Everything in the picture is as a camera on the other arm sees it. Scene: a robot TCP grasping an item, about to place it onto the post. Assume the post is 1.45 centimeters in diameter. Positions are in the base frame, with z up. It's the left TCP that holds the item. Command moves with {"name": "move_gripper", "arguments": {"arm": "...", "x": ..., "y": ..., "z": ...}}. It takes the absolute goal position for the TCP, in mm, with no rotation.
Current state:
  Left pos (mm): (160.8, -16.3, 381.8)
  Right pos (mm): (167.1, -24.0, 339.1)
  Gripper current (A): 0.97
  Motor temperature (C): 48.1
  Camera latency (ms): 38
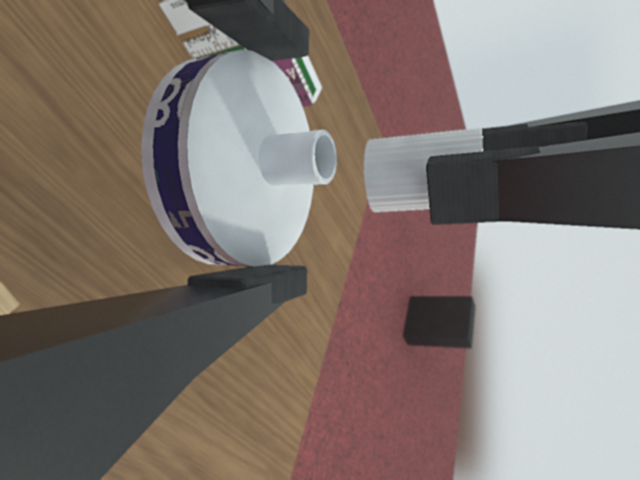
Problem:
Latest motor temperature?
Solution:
48.1 C

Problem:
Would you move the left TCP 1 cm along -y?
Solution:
{"name": "move_gripper", "arguments": {"arm": "left", "x": 160.8, "y": -26.3, "z": 381.8}}
